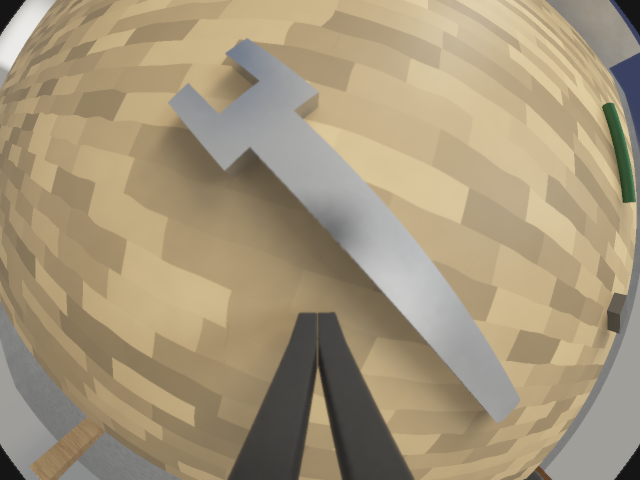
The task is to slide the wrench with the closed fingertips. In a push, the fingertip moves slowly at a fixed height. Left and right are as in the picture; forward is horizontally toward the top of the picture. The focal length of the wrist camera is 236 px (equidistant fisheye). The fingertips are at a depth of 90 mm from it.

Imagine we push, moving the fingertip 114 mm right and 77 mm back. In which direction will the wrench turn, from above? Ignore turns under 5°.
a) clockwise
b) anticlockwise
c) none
c

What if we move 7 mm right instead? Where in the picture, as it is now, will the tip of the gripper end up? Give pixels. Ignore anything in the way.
(335, 325)

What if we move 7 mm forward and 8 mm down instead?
(317, 303)

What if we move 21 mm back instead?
(316, 369)
